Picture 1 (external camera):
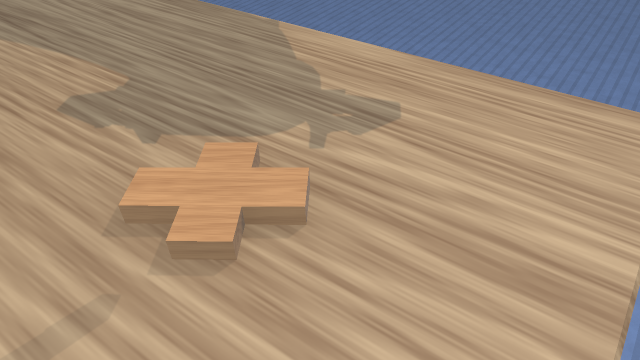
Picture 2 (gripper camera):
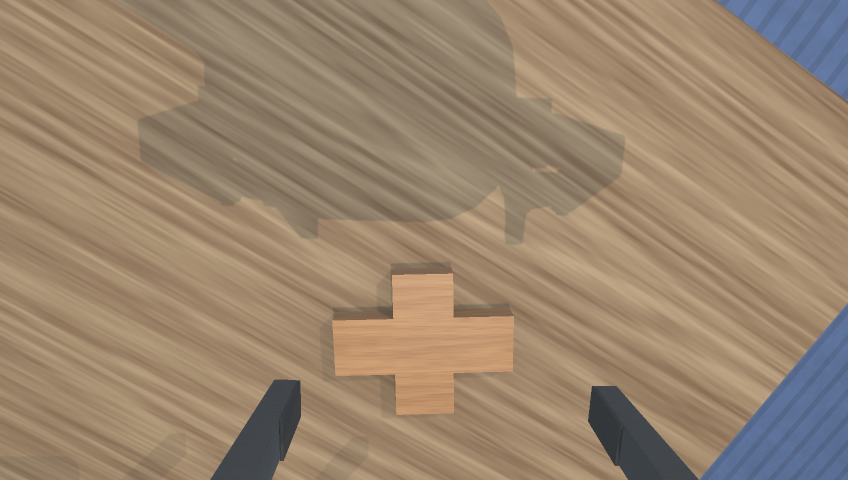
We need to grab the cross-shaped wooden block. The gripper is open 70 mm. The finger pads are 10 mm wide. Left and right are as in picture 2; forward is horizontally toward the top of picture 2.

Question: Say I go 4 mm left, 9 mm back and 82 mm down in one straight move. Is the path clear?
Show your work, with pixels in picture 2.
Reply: Path of the gripper's tip: (446, 401) to (422, 316)
Height above the table: 99 mm to 17 mm
Nothing is in the way.
Answer: Yes
